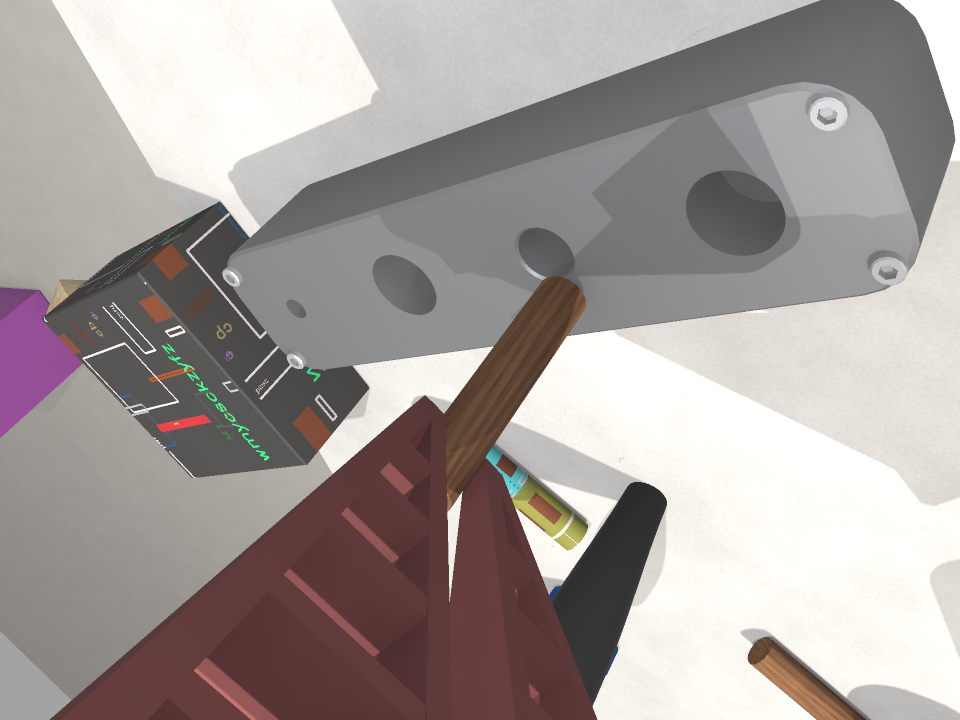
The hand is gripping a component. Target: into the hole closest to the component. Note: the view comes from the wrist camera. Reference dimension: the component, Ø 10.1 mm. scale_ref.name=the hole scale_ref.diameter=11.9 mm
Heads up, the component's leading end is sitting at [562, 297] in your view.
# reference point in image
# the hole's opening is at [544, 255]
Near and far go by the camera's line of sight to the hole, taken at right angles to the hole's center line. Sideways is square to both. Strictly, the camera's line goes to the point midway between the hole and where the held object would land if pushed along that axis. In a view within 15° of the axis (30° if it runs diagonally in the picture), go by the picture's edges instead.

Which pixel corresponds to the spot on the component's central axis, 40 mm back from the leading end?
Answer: [462, 438]

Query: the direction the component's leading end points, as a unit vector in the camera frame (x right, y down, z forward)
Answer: [0.48, -0.65, 0.59]

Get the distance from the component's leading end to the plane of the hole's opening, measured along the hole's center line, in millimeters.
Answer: 2.8 mm

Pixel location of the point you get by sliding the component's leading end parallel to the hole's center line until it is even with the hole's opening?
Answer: [568, 288]

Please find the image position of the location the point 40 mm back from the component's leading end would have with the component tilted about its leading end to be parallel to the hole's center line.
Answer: [463, 440]

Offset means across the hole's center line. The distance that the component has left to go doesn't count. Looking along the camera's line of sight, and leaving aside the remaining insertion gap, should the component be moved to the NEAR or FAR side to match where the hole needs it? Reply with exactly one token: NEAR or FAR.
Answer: NEAR

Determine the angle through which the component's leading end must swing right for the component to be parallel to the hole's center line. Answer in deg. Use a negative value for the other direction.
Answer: 0
